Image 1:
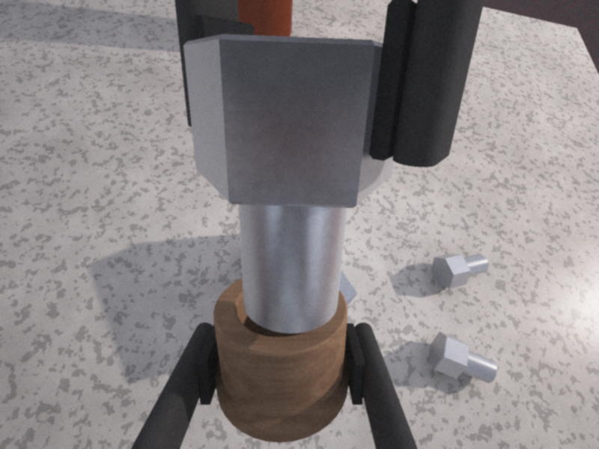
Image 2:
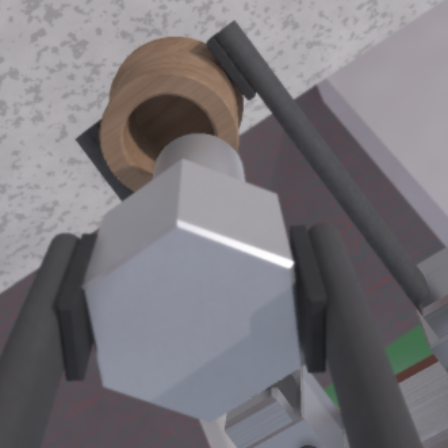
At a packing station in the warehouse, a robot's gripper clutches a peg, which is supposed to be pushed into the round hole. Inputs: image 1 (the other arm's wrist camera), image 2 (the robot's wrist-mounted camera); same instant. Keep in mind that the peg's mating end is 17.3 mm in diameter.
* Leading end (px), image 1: (290, 303)
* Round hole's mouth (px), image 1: (281, 303)
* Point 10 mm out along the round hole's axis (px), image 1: (279, 263)
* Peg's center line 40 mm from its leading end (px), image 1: (297, 66)
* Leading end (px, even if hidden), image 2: (198, 173)
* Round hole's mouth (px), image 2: (168, 139)
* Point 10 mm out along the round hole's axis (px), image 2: (163, 162)
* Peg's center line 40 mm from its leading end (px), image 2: (195, 315)
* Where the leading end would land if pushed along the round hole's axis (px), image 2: (199, 159)
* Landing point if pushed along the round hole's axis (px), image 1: (290, 327)
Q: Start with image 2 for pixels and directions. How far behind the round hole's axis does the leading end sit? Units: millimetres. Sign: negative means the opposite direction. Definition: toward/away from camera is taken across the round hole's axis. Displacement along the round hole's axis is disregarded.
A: 3.4
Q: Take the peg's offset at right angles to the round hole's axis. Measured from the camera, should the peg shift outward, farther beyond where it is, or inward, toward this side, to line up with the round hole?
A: Inward
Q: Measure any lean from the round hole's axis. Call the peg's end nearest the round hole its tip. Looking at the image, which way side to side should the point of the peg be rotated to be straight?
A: Right
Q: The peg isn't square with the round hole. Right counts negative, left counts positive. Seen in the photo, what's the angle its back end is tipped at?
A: -2°
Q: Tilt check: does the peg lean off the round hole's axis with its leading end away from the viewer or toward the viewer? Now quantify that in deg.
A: Away, 1°
